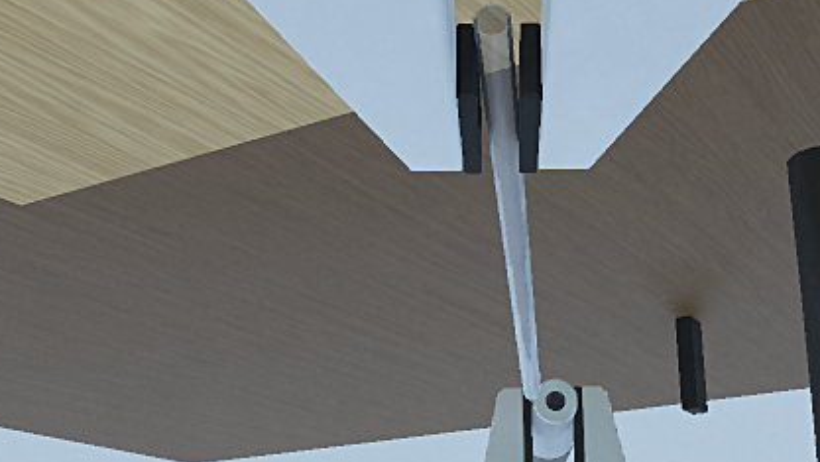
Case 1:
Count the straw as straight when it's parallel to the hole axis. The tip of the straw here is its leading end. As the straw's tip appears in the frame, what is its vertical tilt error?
Tip tilted down

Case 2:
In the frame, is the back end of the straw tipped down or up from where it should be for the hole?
up

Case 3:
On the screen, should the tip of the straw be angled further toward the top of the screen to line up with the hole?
Yes

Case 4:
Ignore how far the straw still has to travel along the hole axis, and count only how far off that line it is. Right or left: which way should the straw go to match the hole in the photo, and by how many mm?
Right, 6 mm

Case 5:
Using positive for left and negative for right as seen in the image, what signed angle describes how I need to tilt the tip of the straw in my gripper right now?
2.6°

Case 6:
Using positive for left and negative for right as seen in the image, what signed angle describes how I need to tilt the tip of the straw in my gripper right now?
2.6°

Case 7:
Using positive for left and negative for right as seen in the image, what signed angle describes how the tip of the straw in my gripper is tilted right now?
-2.6°
